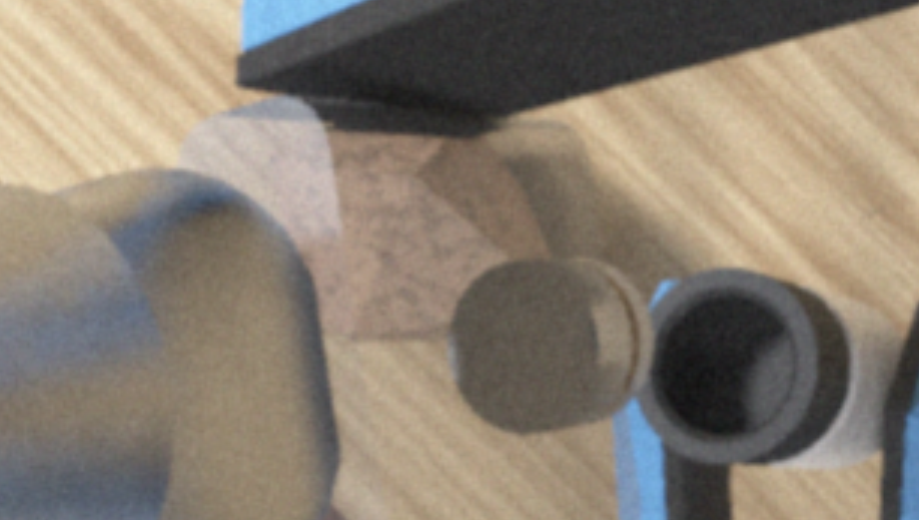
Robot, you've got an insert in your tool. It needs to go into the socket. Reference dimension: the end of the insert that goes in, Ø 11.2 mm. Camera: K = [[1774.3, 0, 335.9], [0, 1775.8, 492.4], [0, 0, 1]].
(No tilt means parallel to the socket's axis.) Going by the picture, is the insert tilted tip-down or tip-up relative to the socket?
tip-up

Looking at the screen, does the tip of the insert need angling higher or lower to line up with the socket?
Lower

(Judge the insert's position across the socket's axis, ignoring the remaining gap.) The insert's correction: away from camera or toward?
Away from the camera.
